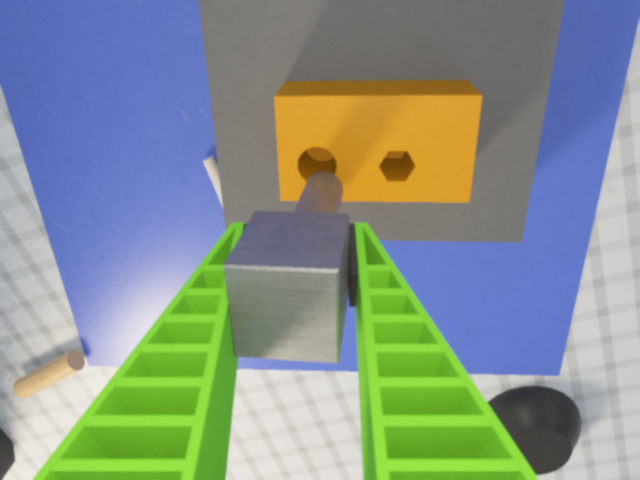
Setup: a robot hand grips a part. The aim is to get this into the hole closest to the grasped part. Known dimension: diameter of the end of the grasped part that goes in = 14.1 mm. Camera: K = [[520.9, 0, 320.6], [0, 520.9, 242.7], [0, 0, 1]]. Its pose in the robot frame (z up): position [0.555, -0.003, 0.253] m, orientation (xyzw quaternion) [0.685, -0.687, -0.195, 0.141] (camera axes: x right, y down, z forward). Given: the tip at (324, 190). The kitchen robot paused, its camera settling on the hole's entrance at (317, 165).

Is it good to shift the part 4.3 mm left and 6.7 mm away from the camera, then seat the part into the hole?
No. That move goes the wrong way. Tilt the part's rear end 3° right, pivoting on its tip. Shift the part 4.3 mm left and 6.7 mm toward the camera. Then slide it straight in.
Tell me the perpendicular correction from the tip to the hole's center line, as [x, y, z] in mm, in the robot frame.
[7.5, 2.7, 0.0]
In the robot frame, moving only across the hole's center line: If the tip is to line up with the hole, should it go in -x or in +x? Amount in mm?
7.5 mm +x
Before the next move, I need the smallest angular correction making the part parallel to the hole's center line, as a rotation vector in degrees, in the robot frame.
[3, -1, 0]
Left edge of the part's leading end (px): (305, 185)
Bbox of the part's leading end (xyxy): [304, 171, 343, 207]
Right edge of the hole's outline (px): (336, 170)
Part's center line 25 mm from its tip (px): (314, 218)
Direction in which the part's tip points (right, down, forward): [0.12, -0.45, 0.88]
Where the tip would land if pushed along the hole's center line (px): (324, 185)
